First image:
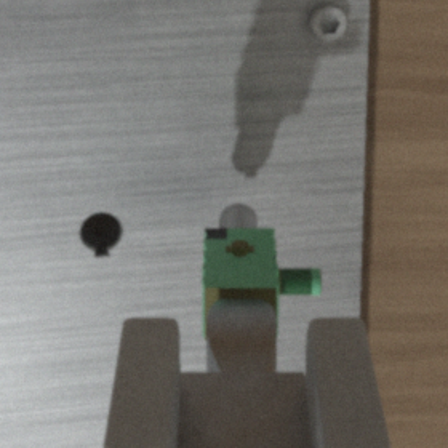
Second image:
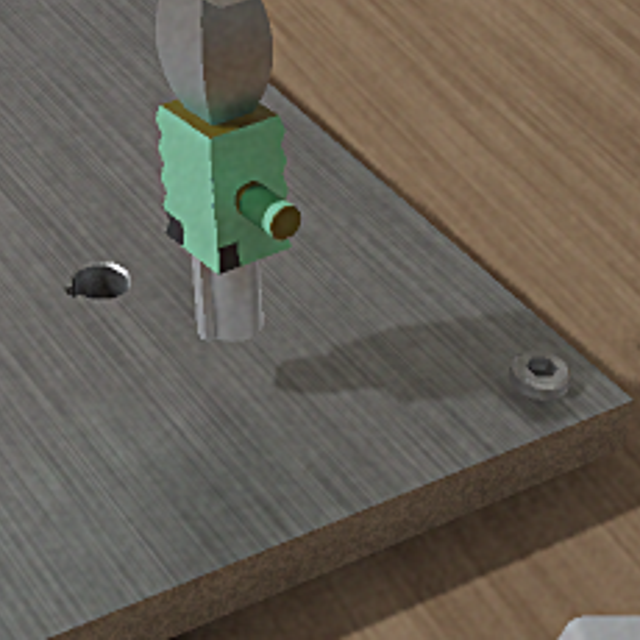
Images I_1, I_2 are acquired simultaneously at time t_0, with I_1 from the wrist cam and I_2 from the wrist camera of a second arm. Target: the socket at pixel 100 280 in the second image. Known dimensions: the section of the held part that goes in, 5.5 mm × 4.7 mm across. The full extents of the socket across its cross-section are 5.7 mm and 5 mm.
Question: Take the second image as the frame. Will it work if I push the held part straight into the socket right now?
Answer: No. Swing the held part's rear end 7° to the right and 6° nearer to the camera, pivoting on its leading end. Shift the held part 12 mm to the left and 12 mm further from the camera. Then guide it straight in.
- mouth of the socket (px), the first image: (101, 232)
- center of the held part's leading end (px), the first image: (238, 219)
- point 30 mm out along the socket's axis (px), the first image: (116, 372)
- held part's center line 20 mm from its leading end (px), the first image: (240, 315)
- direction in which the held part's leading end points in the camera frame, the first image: [0.00, -0.29, 0.96]
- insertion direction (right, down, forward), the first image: [-0.16, -0.24, 0.96]
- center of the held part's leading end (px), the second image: (234, 326)
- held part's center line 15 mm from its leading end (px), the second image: (222, 164)
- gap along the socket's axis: 6 mm
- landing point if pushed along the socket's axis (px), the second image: (229, 379)
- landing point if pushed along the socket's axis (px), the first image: (230, 199)
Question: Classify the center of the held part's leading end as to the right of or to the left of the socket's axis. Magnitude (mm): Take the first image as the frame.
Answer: 17 mm right
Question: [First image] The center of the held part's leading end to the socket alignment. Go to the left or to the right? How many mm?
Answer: 17 mm left
